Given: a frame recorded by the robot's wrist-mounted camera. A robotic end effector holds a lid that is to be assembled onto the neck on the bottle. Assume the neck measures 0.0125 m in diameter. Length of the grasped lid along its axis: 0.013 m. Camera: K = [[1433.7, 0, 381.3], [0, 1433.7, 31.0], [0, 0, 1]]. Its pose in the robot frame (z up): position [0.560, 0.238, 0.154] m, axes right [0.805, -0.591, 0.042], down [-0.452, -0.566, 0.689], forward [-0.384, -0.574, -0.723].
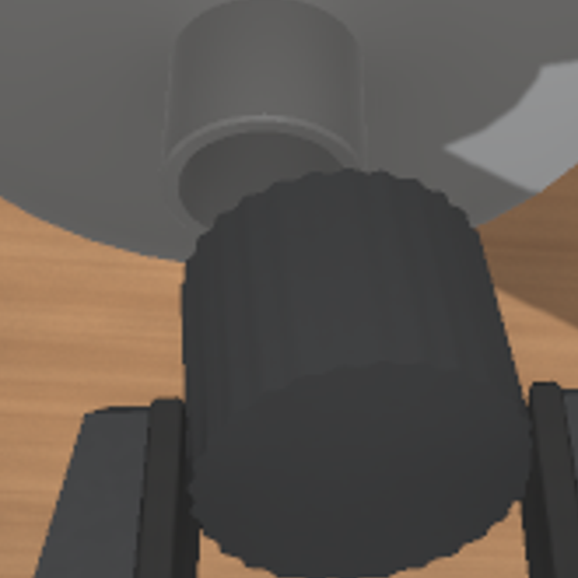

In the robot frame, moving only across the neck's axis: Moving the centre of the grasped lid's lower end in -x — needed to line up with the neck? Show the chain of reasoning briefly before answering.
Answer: Move right ≈ -4.1 mm, along [0.78, -0.62, 0.00]
Move away from the camera ≈ 0.1 mm, along [-0.62, -0.78, 0.00]
x: -4.1 × 0.78 + 0.1 × -0.62 = -3.3 mm
Answer: yes
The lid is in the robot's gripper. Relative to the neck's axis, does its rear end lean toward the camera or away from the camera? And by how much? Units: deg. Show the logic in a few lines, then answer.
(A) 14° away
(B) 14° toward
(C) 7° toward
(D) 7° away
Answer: If it were straight, the lid would be seen about 54° from end-on
It's seen about 47° from end-on
Its rear end leans 54 - 47 = 7° toward the camera, so its leading end points away from the camera
Answer: C
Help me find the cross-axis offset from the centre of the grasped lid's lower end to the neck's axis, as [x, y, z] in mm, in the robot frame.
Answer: [-3.3, 2.5, 0.0]
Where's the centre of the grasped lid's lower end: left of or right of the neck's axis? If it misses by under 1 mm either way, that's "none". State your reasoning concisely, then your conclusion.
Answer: Leading end at x=334, y=283, neck at x=263, y=189
Gap along the axis ≈ 7.0 mm
Pushed straight on, it lands at x=332, y=187
Its miss has a component of 68.7 px right
Scale that way ≈ 16.72 px/mm
Offset = 68.7 / 16.72 = 4.1 mm
Answer: right
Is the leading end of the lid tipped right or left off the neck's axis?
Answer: left
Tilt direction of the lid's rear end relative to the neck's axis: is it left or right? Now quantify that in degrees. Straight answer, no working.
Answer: right, 5°
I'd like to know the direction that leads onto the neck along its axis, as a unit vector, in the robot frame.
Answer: [0.00, 0.00, -1.00]
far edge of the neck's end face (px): x=265, y=253
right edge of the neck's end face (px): x=368, y=188
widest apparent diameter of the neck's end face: 209 px
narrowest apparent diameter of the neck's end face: 135 px
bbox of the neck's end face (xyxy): [158, 118, 367, 253]
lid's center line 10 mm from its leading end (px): x=356, y=426
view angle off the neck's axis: 50°
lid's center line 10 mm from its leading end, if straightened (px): x=338, y=442
